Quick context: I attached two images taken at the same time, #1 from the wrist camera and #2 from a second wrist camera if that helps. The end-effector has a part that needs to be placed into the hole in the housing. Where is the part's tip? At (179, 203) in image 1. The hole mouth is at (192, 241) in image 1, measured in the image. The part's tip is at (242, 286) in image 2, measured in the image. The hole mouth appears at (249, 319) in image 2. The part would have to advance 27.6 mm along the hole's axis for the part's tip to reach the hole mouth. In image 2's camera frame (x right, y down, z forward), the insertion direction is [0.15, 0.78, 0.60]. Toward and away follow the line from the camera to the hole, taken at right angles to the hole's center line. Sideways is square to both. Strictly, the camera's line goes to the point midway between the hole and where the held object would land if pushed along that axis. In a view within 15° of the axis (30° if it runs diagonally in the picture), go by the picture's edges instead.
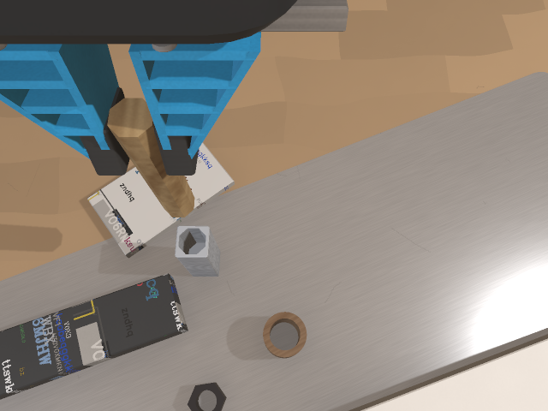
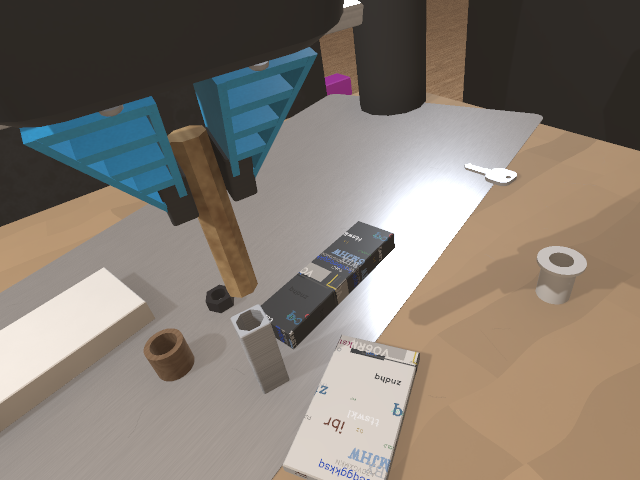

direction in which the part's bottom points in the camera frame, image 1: [0.00, 0.34, 0.94]
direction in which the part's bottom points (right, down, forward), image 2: [0.15, 0.78, 0.60]
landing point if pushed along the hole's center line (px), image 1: (191, 223)
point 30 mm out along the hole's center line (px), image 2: (231, 272)
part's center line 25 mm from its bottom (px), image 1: (165, 179)
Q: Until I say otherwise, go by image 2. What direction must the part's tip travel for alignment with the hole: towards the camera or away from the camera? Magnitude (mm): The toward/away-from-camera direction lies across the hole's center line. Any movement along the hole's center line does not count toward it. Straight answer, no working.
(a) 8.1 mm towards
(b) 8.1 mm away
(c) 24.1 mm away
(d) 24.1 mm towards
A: b
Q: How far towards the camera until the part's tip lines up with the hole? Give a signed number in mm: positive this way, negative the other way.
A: -8.1
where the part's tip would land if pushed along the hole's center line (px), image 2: (258, 330)
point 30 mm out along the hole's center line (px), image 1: (179, 220)
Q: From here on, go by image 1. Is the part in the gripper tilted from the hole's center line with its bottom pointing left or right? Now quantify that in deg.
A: 0.0°
